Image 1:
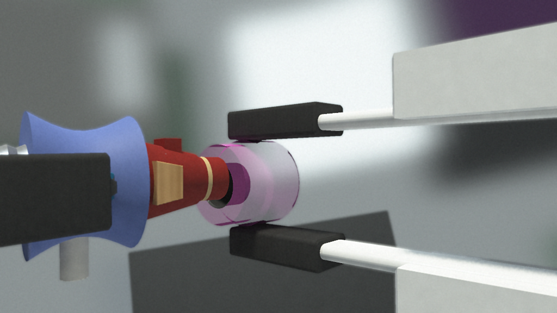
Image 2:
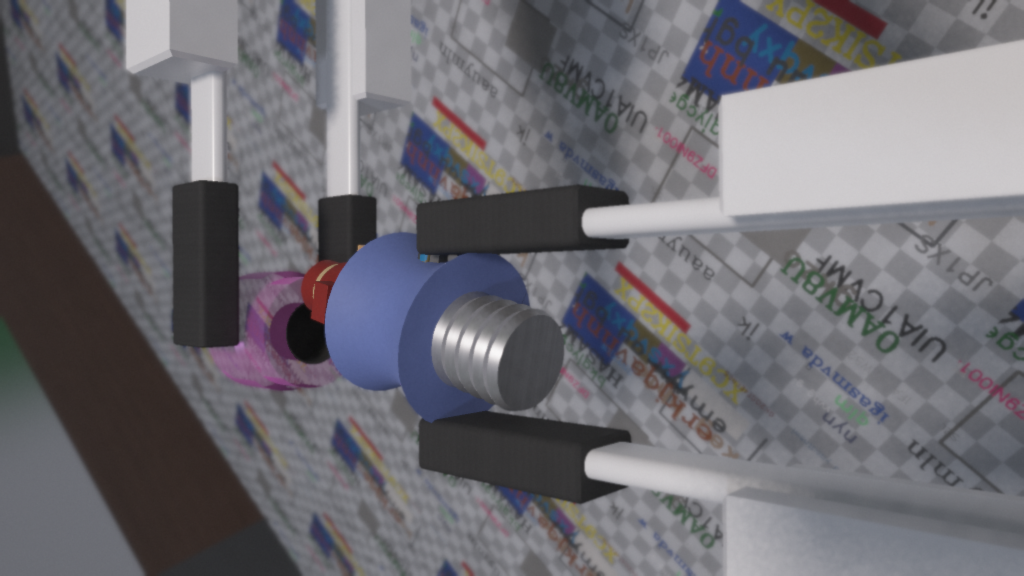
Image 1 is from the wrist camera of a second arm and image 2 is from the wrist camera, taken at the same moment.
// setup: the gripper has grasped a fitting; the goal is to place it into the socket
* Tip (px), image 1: (219, 178)
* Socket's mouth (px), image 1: (217, 185)
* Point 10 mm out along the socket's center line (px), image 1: (189, 187)
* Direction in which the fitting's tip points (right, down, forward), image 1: [0.80, 0.00, 0.59]
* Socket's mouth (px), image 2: (314, 332)
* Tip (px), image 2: (323, 286)
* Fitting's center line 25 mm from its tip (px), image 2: (396, 313)
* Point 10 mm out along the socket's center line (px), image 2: (341, 333)
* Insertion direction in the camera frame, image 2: [-0.74, 0.01, 0.68]
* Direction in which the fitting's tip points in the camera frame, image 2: [-0.72, -0.20, 0.67]
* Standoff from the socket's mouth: 0.78 cm
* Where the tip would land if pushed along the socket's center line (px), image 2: (303, 286)
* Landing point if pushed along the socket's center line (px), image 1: (240, 176)

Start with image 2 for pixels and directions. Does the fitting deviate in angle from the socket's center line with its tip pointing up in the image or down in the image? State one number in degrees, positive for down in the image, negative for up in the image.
-12.2

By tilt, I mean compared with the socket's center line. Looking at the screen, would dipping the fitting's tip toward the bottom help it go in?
Yes

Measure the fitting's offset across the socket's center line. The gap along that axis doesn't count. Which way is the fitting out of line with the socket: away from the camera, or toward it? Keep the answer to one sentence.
It is out of line toward the camera.

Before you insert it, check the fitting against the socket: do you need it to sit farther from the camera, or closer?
Farther

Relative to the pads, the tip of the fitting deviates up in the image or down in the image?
Up

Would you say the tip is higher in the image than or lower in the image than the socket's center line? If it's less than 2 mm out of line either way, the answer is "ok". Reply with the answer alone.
Higher
